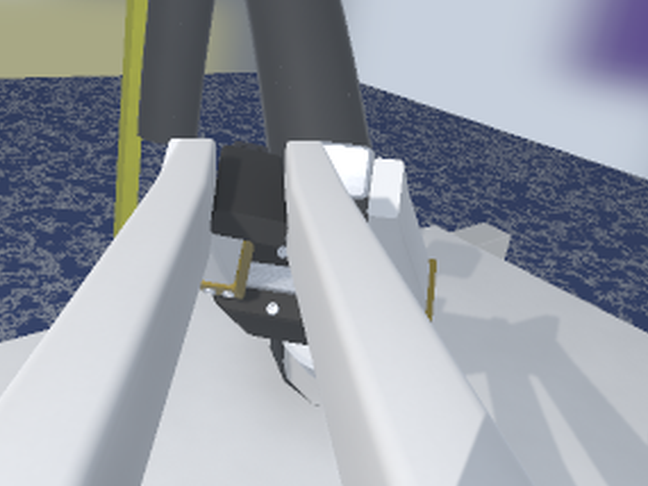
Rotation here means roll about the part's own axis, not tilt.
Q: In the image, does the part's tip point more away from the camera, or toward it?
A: Away
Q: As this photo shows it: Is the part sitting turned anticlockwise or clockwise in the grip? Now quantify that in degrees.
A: Clockwise, 11°
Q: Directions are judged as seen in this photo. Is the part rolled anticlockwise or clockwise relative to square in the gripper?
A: Clockwise
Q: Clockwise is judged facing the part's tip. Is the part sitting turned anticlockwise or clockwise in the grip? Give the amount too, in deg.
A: Anticlockwise, 11°
